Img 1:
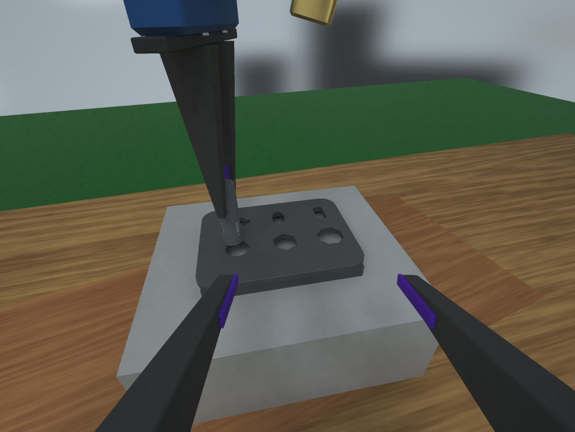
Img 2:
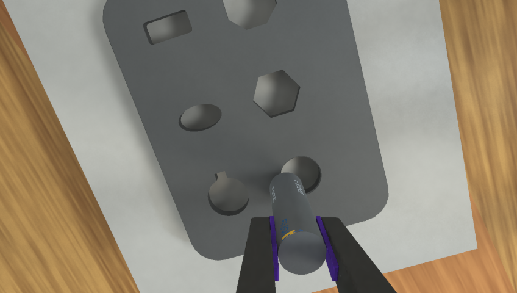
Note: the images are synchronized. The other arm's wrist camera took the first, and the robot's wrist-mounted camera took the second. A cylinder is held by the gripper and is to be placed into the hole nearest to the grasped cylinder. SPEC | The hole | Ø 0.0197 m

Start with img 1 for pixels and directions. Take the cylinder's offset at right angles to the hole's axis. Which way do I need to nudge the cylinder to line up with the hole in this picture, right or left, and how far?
Right, 2.0 mm

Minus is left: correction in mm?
2.0 mm

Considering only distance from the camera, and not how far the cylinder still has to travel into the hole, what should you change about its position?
Move it closer to the camera

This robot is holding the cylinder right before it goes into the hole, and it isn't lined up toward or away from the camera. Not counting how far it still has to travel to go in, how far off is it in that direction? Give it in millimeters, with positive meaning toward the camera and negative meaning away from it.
-8.6 mm
